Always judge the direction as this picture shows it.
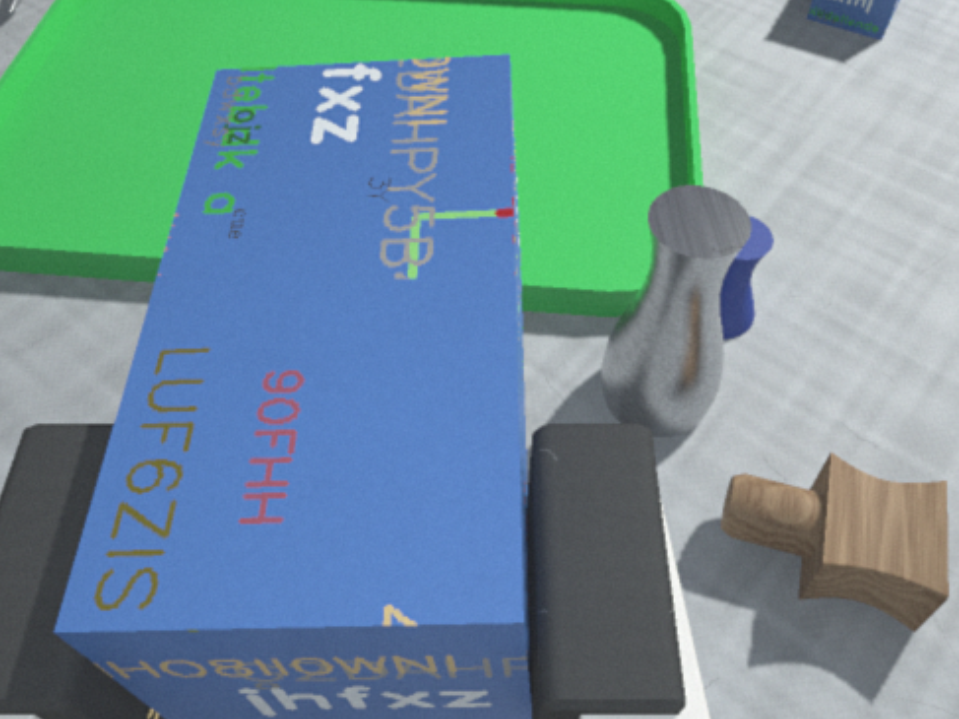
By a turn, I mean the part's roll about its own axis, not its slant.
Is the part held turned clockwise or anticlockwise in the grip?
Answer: anticlockwise
